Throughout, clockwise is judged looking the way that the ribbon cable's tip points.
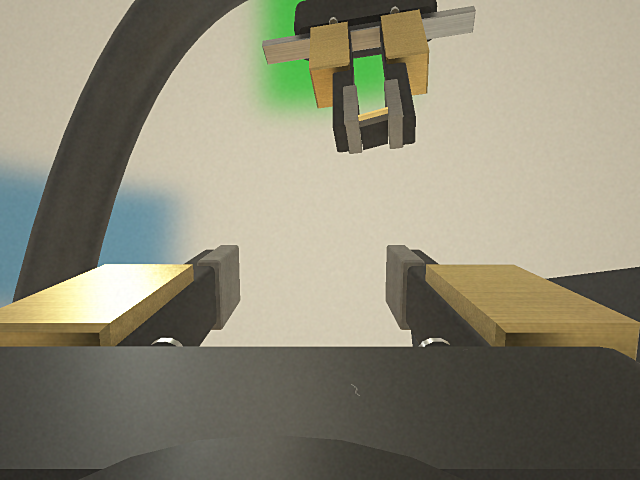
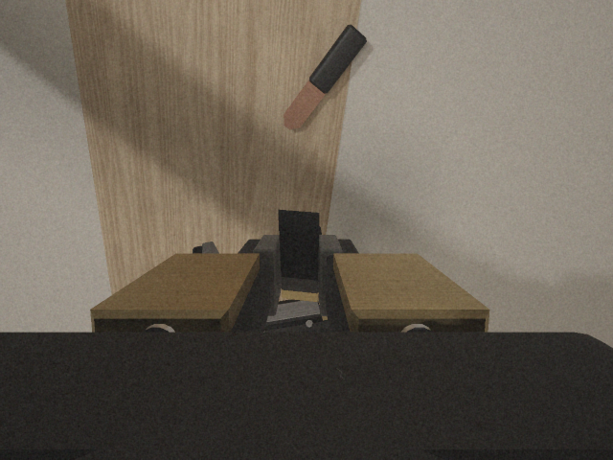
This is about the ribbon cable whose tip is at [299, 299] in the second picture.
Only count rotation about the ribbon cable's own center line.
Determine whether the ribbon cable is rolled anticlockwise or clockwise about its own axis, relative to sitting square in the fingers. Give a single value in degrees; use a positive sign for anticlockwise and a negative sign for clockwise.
-9
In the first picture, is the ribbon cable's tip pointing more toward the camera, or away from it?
Toward
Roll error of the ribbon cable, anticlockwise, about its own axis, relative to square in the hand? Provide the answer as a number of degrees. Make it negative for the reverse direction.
-9
